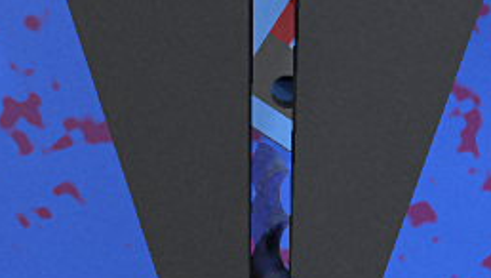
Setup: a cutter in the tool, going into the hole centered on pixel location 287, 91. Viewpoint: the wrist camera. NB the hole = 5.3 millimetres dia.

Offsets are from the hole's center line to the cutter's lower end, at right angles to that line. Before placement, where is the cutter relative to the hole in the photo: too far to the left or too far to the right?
It's too far to the left.

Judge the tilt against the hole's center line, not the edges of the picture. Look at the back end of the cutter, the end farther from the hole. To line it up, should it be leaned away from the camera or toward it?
Toward it

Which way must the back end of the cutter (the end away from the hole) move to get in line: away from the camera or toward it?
Toward it

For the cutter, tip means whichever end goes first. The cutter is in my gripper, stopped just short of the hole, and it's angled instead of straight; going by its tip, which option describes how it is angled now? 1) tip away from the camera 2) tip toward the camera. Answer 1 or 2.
2

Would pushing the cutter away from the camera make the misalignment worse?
No

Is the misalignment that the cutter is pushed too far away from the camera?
No

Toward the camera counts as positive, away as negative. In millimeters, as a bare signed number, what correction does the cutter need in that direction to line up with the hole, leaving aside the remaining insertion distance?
-3.5
